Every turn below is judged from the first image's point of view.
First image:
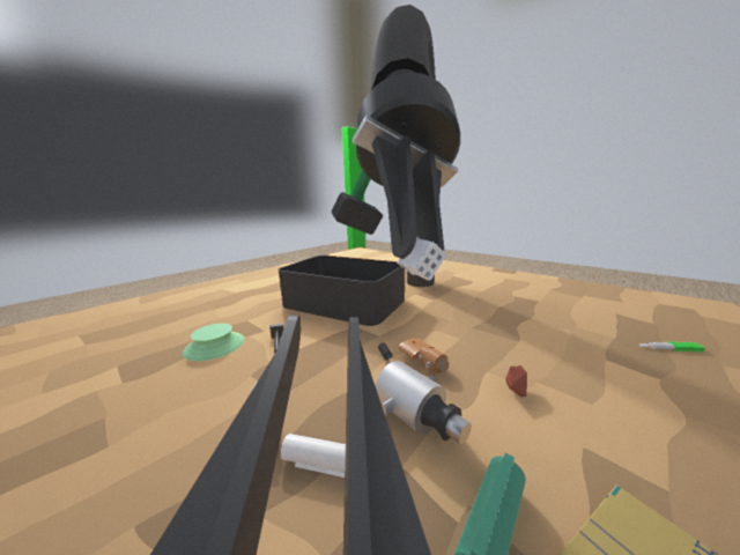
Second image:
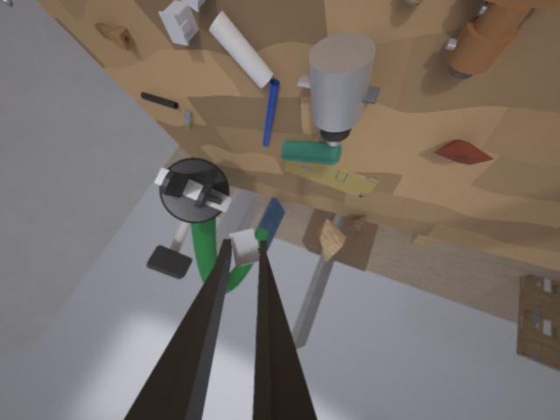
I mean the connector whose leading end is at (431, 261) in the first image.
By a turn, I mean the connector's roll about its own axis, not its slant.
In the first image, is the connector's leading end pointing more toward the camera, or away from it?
Toward
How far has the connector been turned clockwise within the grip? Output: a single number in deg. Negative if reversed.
+16
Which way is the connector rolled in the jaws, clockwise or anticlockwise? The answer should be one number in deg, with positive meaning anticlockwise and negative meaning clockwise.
-16
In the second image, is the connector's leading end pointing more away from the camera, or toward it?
Away
